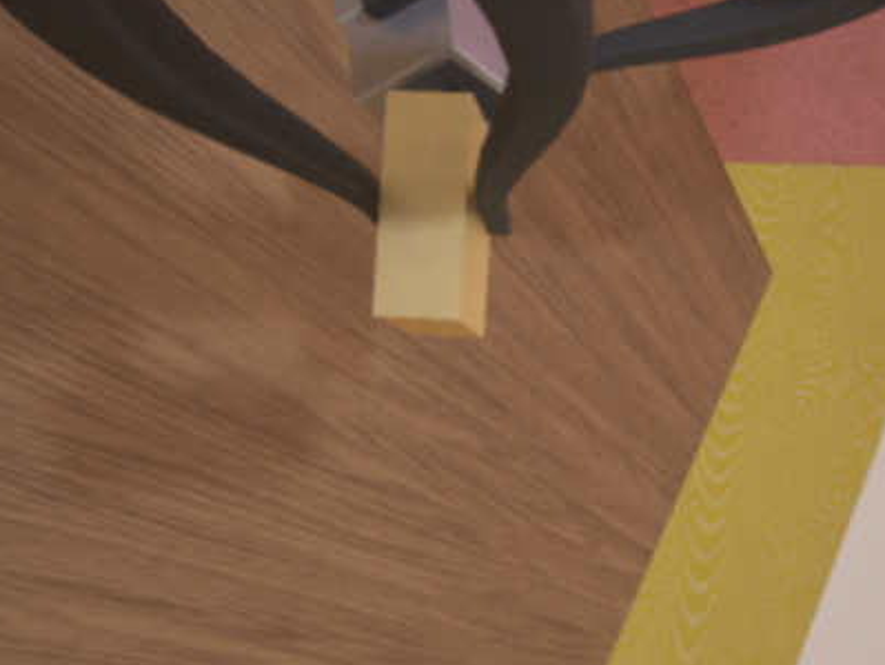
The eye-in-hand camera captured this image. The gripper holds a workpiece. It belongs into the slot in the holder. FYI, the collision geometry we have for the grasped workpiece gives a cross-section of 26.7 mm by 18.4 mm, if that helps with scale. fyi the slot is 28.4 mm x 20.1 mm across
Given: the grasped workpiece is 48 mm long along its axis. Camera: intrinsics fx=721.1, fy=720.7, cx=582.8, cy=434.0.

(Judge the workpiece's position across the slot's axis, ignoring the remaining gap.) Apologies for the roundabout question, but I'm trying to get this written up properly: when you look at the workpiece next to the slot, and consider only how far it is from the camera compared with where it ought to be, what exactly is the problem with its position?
It's too close to the camera
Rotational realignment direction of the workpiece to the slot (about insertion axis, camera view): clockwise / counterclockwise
counterclockwise
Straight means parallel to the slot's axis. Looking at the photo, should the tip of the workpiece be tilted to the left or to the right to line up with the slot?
To the left.
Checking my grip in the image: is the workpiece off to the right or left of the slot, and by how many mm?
Left, 3.3 mm
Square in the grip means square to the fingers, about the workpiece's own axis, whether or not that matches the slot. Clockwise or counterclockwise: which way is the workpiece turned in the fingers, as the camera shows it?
counterclockwise
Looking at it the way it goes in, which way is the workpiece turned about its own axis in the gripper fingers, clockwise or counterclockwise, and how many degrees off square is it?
4° counterclockwise
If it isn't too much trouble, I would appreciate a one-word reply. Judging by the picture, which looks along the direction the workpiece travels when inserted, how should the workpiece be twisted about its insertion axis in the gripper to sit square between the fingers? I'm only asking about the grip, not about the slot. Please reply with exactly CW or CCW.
CW
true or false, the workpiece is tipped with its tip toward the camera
true
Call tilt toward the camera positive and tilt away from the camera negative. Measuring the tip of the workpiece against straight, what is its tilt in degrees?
+8°
